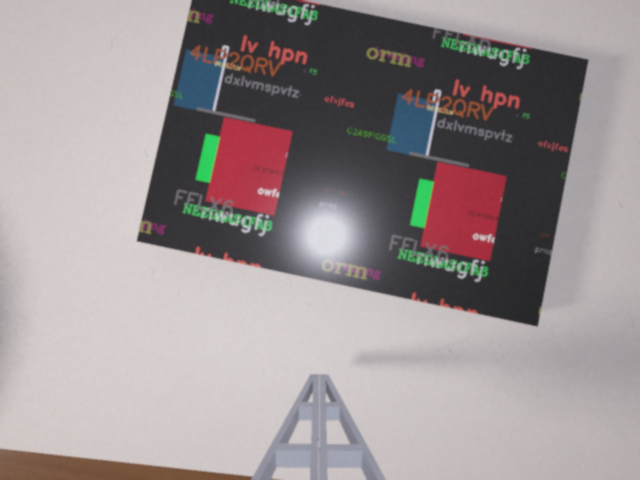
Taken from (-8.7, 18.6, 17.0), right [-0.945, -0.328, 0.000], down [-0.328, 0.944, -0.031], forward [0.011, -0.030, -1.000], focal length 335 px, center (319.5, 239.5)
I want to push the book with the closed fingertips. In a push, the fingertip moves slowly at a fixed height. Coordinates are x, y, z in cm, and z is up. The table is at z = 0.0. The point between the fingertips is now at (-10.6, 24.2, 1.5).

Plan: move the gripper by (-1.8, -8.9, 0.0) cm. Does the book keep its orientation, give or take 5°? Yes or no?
No

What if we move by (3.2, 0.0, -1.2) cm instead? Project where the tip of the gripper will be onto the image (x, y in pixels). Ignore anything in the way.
(258, 348)

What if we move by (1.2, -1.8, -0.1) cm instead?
(307, 333)

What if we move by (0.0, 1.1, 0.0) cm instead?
(311, 403)

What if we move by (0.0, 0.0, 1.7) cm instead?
(319, 395)
